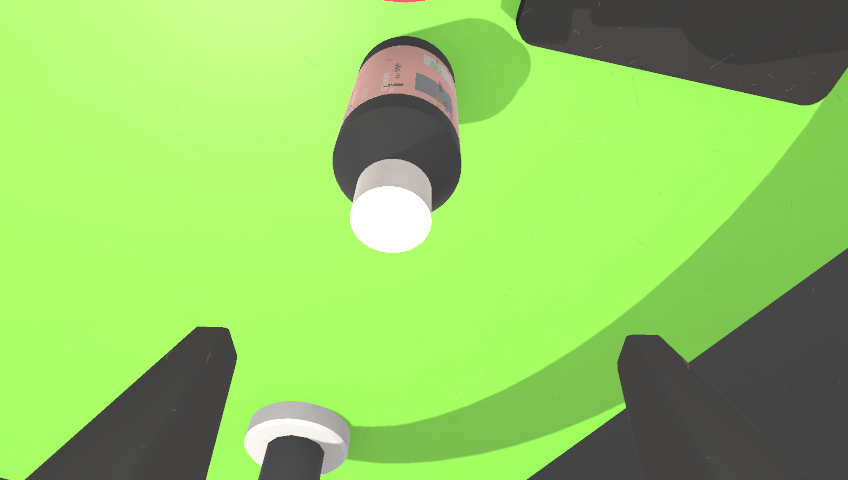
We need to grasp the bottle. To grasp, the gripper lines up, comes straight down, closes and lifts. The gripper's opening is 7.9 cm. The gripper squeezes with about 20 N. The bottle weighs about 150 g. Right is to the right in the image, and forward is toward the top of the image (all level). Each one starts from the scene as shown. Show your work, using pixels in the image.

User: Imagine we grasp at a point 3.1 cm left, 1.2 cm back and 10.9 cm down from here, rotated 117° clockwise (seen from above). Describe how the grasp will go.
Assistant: Open fingertips: (312, 221) and (393, 55)
Their height above the table: 8.9 cm
Way in: clear.
The fingers overlap it by 1.2 cm from their tips.
They meet a corner or a slope.
That's too steep for friction to hold.
Answer: It slips out as the fingers close.

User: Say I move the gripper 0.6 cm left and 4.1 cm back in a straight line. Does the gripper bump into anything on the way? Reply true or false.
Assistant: Path of the gripper's tip: (426, 346) to (403, 454)
Height above the table: 19.8 cm to 19.8 cm
Nothing is in the way.
Answer: false
